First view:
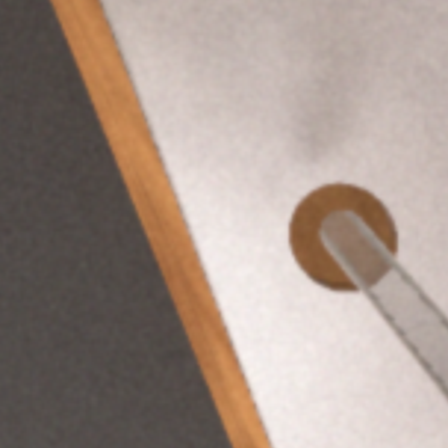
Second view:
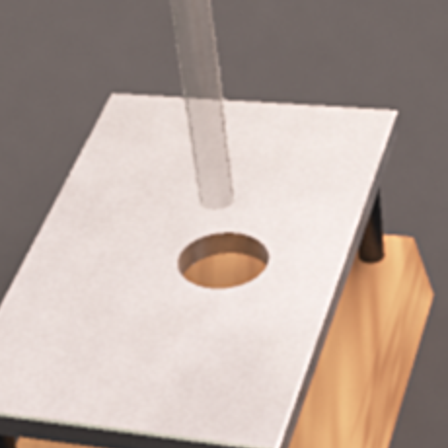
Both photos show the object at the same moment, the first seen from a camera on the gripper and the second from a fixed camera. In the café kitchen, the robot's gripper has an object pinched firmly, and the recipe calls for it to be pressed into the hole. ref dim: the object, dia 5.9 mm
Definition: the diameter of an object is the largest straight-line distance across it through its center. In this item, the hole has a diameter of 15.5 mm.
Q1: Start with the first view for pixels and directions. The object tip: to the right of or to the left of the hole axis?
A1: Left
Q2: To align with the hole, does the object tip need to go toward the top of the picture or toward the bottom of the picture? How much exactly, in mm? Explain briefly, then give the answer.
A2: Tip at (343, 233), hole at (344, 239)
Gap along the axis ≈ 18.8 mm
Pushed straight in, it lands at (308, 191)
Its miss has a component of 53.6 px toward the top of the picture
Scale that way ≈ 7.43 px/mm
Offset = 53.6 / 7.43 = 7.2 mm
Final answer: Down, 7.2 mm
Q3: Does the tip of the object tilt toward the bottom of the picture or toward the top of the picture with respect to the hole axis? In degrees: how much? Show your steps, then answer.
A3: Tip at (343, 233)
30 mm back along its center line: (411, 314)
If it were straight, that would be at (412, 315)
The difference has a component of 0.3 px toward the top of the picture
At about 8.64 px/mm, that's 0.3 / 8.64 = 0.0 mm
Its back end leans asin(0.0 / 30) = 0° that way
Final answer: 0°
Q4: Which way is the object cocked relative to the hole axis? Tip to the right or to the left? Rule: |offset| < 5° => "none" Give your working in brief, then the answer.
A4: Tip at (343, 233)
30 mm back along its center line: (411, 314)
If it were straight, that would be at (412, 315)
The difference has a component of 0.5 px to the left
At about 8.62 px/mm, that's 0.5 / 8.62 = 0.1 mm
Its back end leans asin(0.1 / 30) = 0° that way
Final answer: none
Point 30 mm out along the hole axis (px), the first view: (405, 312)
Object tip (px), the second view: (216, 198)
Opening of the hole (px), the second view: (223, 260)
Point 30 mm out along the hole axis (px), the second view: (203, 115)
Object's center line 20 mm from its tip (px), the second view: (203, 97)
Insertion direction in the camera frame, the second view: [0.20, 0.82, 0.53]
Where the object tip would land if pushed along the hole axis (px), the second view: (229, 289)
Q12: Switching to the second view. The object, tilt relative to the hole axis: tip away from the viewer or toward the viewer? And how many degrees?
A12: 0°
